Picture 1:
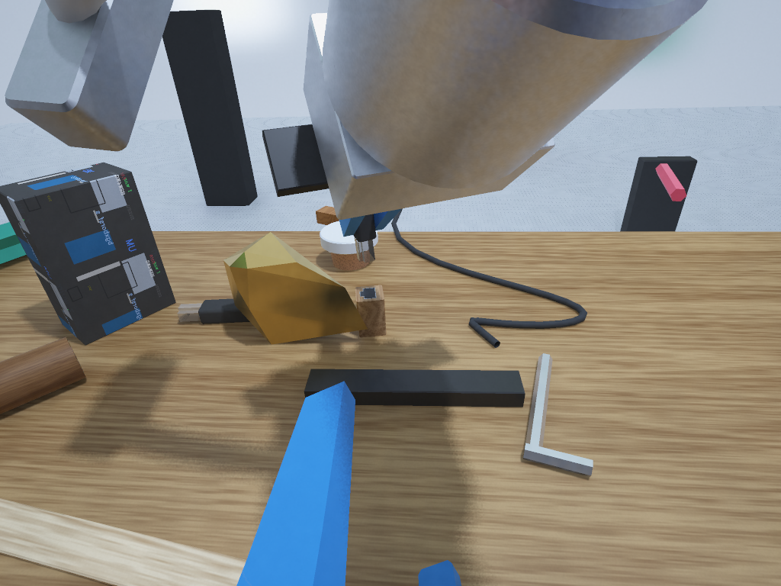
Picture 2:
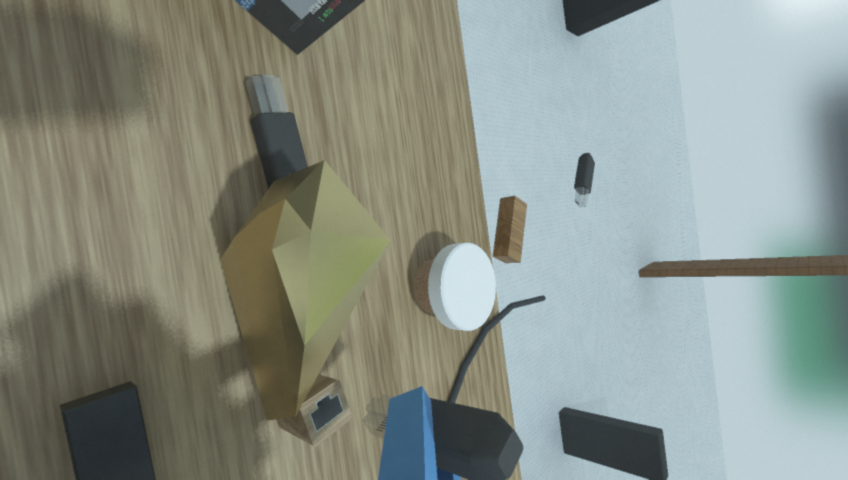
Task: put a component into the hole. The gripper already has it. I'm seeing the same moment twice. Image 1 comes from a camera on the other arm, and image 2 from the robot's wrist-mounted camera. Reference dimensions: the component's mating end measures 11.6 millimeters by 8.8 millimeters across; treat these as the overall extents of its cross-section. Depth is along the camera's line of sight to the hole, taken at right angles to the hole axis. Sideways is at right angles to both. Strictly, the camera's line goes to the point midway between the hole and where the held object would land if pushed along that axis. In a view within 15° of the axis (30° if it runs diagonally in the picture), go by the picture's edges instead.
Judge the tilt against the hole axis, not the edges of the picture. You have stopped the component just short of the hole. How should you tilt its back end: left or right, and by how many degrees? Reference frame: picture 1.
Right, 3.5°
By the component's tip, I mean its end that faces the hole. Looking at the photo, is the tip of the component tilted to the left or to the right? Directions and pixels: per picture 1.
To the right.
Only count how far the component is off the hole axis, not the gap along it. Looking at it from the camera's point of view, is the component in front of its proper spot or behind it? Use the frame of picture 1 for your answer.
behind
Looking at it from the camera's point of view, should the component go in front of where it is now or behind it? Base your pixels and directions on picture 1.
front
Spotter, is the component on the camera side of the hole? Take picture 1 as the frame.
No
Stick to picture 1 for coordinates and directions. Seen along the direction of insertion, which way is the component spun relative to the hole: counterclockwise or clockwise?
It's spun counterclockwise.
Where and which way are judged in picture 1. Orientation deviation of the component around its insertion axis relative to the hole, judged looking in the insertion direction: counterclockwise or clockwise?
counterclockwise
